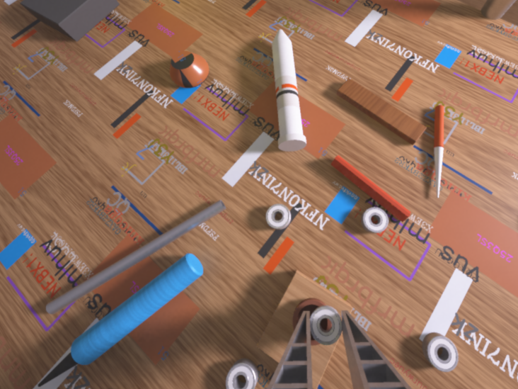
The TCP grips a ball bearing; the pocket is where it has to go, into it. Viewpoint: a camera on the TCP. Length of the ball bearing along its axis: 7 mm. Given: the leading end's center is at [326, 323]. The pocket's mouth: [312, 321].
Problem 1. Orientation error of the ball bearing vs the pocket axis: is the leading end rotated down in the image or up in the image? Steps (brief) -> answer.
Leading end at [326, 323]
10 mm back along its center line: [325, 326]
If it were straight, that would be at [327, 328]
The difference has a component of 2.4 px up in the image
At about 2.26 px/mm, that's 2.4 / 2.26 = 1.1 mm
Its back end leans asin(1.1 / 10) = 6° that way, so its leading end points down in the image
Answer: down
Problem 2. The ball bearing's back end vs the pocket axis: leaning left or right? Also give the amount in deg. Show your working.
Leading end at [326, 323]
10 mm back along its center line: [325, 326]
If it were straight, that would be at [327, 328]
The difference has a component of 1.6 px left
At about 1.93 px/mm, that's 1.6 / 1.93 = 0.8 mm
Its back end leans asin(0.8 / 10) = 5° that way, so its leading end points right
Answer: left, 5 degrees
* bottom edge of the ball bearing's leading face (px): [326, 342]
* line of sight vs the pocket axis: 13 degrees
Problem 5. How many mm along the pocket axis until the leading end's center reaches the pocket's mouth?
Unclear from nearly end-on: roughly 1 to 19 mm. A look from the side would help.
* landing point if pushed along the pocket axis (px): [325, 321]
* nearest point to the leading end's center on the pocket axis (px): [312, 323]
